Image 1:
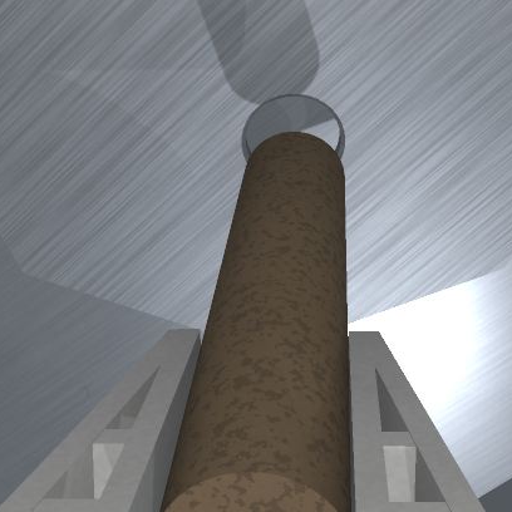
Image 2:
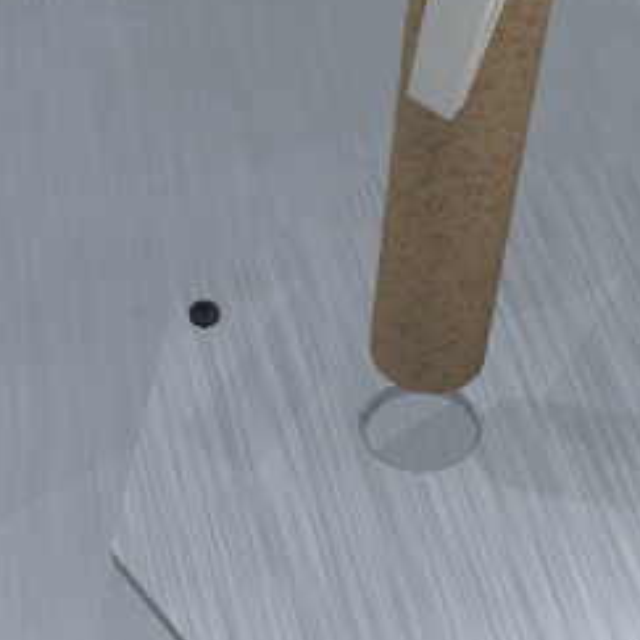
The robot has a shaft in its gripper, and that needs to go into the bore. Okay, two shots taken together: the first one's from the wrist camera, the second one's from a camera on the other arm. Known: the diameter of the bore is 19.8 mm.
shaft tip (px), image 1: [294, 178]
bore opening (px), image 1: [293, 142]
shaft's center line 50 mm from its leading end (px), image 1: [279, 317]
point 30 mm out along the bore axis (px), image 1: [298, 211]
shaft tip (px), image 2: [427, 349]
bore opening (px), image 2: [420, 421]
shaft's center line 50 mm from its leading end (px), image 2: [463, 108]
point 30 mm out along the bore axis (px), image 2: [421, 302]
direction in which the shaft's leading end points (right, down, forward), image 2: [-0.11, 0.56, 0.82]
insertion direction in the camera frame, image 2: [-0.01, 0.54, 0.84]
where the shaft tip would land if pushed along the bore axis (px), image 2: [426, 421]
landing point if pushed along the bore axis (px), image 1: [291, 138]
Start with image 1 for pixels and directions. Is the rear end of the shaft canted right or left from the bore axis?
left
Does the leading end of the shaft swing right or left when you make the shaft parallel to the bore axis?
left
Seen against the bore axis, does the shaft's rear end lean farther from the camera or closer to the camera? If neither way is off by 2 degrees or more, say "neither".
closer
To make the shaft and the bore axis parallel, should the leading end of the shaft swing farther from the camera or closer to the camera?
closer
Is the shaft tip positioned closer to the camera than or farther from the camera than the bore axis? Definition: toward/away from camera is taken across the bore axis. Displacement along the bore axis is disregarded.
closer
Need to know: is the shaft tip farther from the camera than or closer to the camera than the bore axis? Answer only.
closer
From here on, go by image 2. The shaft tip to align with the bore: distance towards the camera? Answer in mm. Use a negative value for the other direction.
0
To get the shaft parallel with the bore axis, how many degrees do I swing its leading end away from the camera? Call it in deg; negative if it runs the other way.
2
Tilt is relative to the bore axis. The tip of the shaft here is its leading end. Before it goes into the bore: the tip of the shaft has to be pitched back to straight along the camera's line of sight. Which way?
Away from the lens
